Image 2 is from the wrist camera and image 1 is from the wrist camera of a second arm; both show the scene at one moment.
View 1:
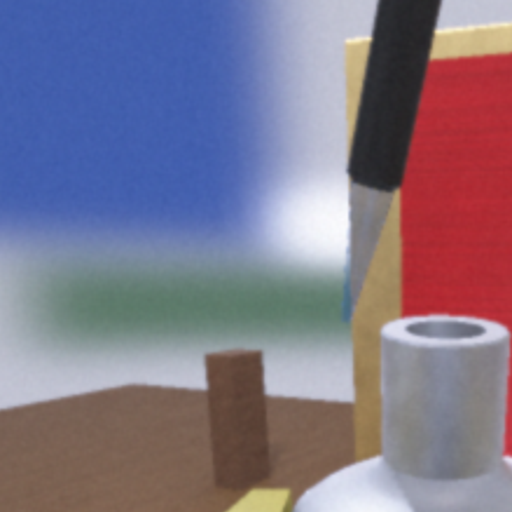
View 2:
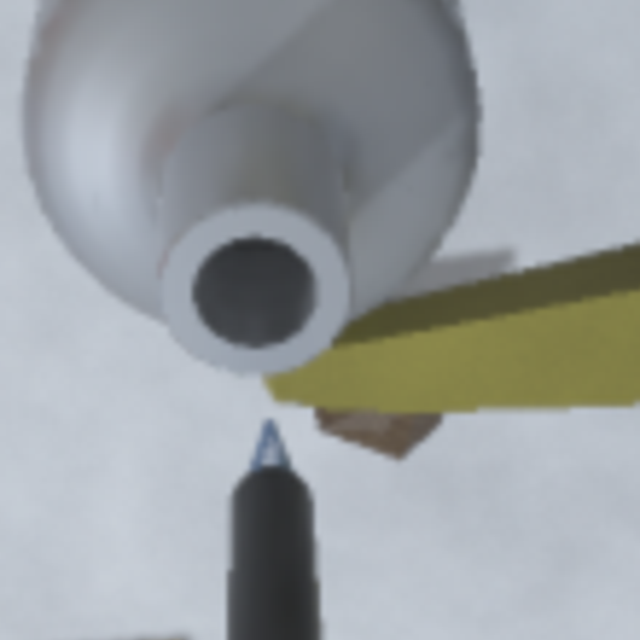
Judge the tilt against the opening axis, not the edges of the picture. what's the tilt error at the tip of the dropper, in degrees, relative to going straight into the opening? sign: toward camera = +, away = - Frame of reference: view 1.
-2°

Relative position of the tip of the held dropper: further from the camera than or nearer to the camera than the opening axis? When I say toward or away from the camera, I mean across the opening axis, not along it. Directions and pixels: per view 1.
Further

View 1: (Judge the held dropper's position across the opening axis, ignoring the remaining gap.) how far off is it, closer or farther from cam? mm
farther, 1.4 mm

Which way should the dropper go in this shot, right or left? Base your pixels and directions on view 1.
It should go right.

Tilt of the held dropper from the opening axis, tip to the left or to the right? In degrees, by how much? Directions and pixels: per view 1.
Left, 13 degrees

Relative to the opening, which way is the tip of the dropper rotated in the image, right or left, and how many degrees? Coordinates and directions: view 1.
Left, 13 degrees
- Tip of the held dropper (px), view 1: (345, 321)
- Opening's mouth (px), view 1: (445, 329)
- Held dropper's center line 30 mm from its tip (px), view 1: (391, 93)
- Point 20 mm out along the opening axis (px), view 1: (449, 179)
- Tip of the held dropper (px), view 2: (269, 424)
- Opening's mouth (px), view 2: (255, 293)
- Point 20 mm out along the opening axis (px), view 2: (257, 414)
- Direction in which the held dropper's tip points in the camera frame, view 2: [-0.03, -0.53, 0.85]
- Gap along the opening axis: 0.7 mm
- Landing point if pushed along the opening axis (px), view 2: (269, 420)
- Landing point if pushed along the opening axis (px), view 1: (346, 326)
